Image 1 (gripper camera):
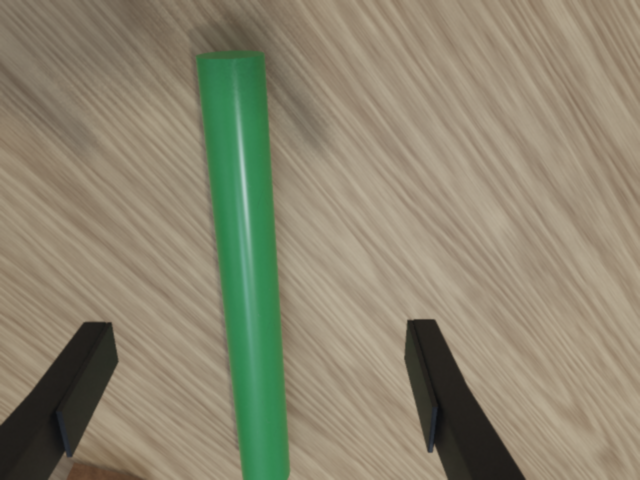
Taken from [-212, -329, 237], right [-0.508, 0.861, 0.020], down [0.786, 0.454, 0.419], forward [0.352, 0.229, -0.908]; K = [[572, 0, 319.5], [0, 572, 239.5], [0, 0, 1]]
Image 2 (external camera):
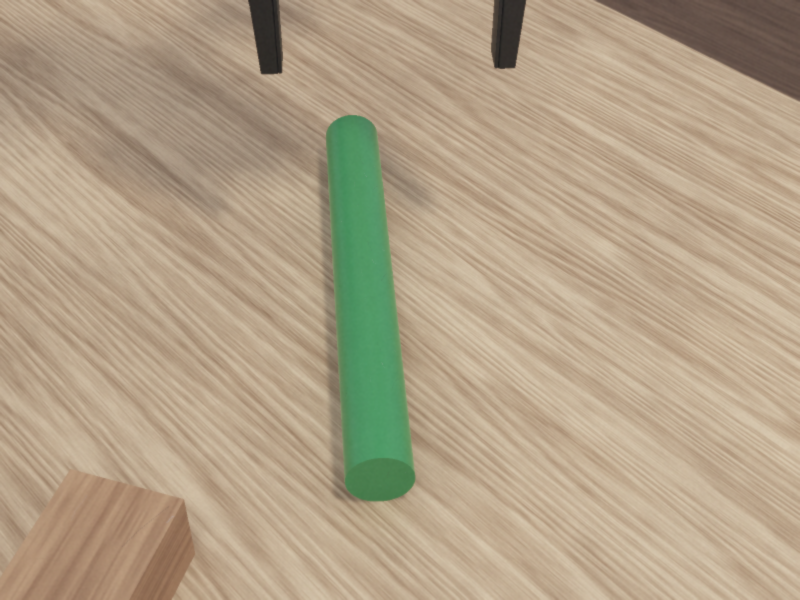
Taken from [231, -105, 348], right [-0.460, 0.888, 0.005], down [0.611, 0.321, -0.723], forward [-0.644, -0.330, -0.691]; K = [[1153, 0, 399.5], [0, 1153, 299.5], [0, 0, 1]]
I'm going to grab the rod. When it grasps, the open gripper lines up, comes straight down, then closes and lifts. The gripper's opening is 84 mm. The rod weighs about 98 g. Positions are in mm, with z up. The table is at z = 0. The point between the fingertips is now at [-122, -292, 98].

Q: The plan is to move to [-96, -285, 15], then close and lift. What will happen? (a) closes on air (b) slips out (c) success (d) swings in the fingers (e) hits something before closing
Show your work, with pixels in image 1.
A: Open fingertips: [166, 281] and [356, 280]
Their height above the table: 15 mm
Way in: clear.
The fingers overlap it by 11 mm from their tips.
Width at the pads: 24 mm
Once gripped, the pads press on it about 10° from head-on.
Weight: about 98 g
Center of mass: [251, 298], 10 mm horizontally from the middle of where it's gripped
The pads can hold that.
Answer: c
